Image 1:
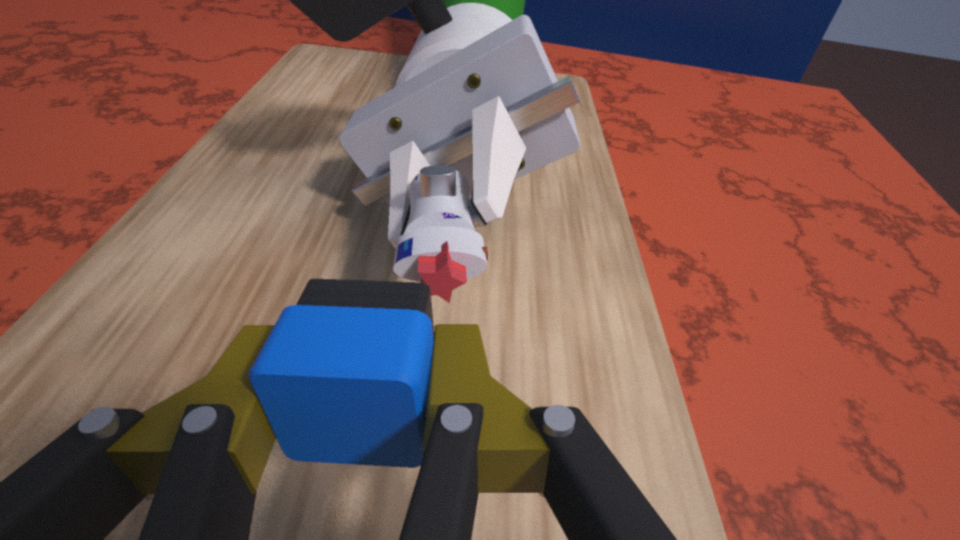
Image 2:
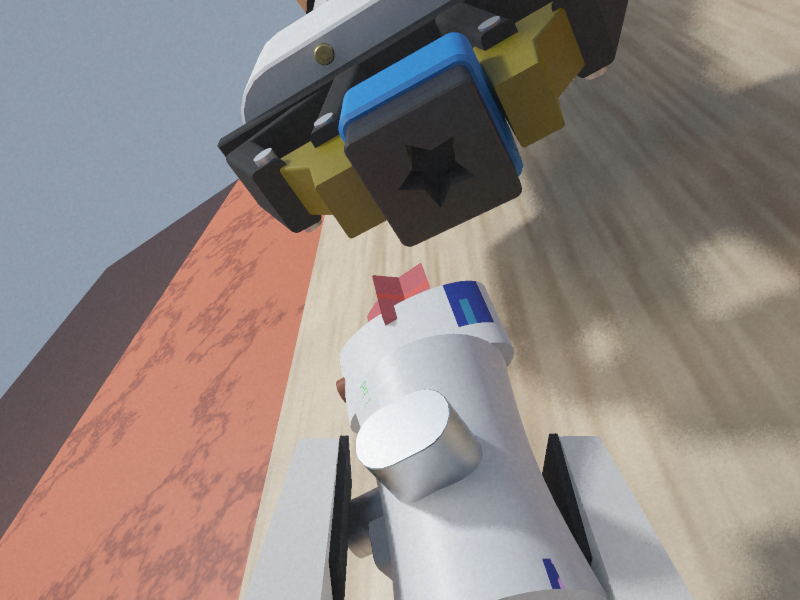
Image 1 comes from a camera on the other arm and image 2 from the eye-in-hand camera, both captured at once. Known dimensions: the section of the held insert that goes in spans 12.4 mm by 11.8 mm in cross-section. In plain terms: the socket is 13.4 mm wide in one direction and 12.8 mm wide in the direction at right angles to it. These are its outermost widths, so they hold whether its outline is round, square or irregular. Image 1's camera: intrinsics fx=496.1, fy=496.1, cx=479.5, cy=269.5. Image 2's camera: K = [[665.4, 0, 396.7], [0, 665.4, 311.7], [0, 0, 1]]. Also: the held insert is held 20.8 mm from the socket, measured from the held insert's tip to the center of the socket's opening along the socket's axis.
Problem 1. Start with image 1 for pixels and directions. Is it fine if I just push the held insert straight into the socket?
Not yet. Tilt the held insert's back end 6 deg right and 8 deg closer to the camera, pivoting on its leading end. Move the held insert 11.6 mm left and 3.8 mm closer to the camera. Then push it straight in.
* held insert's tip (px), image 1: (440, 284)
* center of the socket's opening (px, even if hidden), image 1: (376, 322)
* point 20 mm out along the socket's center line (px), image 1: (395, 262)
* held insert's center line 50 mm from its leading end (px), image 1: (439, 198)
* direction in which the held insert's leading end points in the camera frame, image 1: [0.07, 0.54, -0.84]
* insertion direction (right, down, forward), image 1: [-0.06, 0.62, -0.78]
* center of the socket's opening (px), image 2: (434, 171)
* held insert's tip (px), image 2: (402, 294)
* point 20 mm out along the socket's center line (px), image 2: (441, 230)
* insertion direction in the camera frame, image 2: [0.00, -0.60, 0.80]
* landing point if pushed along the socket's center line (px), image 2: (401, 227)
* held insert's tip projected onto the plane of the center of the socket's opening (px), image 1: (428, 347)
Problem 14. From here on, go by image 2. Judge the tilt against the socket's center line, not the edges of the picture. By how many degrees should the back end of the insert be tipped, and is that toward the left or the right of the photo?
9°, toward the left.
